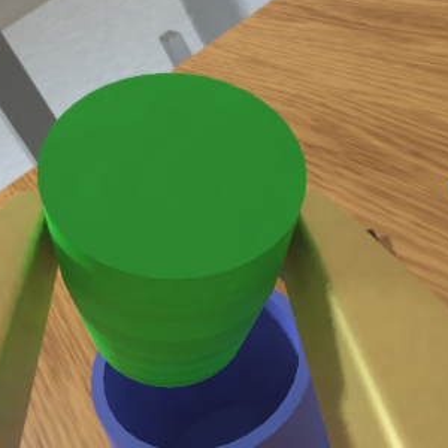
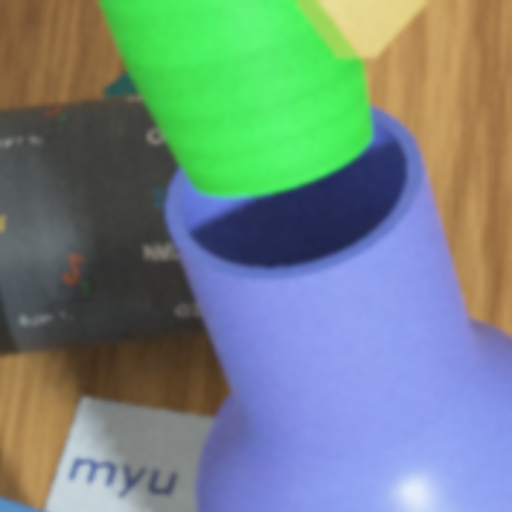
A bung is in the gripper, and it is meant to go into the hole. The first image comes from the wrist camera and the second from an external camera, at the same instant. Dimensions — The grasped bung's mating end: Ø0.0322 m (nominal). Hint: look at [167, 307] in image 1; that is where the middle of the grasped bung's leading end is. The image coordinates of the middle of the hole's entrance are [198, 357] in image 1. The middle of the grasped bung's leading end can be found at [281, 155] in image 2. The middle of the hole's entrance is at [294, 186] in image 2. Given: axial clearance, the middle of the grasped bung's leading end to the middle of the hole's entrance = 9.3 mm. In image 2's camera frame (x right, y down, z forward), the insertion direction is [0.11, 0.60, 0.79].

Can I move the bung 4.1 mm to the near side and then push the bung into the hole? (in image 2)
No. That move goes the wrong way. Swing the bung's tail end 20° to the near side, pivoting on its leading end. Move the bung 4.1 mm to the far side. Then push it straight in.
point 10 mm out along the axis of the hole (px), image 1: [184, 315]
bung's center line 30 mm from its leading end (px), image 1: [170, 192]
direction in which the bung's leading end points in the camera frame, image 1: [0.00, 0.72, 0.69]
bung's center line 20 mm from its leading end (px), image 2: [236, 18]
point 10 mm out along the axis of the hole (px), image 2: [276, 133]
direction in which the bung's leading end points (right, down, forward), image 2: [0.21, 0.82, 0.54]
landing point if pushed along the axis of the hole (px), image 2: [298, 205]
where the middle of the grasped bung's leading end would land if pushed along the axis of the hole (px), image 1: [181, 345]
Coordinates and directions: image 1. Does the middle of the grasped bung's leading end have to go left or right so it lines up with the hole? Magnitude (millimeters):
right, 2.1 mm
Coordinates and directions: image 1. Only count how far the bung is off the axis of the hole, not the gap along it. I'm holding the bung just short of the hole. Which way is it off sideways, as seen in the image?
Left.
